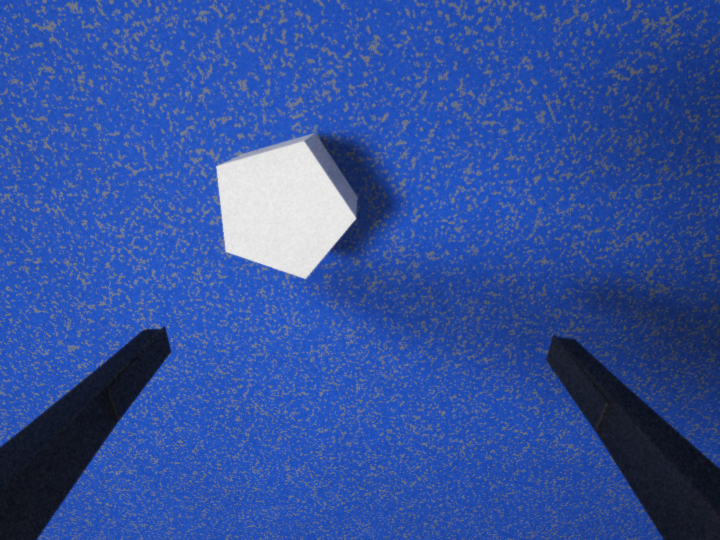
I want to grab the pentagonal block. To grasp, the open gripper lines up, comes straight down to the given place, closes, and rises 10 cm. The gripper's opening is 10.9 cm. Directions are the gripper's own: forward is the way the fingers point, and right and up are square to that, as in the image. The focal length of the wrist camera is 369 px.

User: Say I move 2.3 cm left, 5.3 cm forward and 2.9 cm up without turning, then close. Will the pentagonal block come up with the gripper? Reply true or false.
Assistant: true

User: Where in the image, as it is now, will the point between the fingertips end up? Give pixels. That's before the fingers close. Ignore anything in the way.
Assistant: [302, 196]

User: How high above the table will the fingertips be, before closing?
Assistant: 0.9 cm
